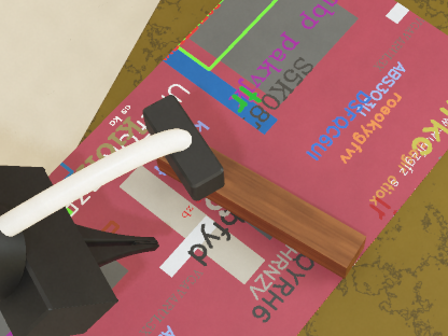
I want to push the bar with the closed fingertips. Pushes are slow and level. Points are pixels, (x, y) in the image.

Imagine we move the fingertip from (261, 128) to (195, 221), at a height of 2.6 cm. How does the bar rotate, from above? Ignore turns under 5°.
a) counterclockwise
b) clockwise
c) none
a

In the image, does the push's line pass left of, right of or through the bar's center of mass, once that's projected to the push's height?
Left of it

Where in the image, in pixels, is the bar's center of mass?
(259, 202)
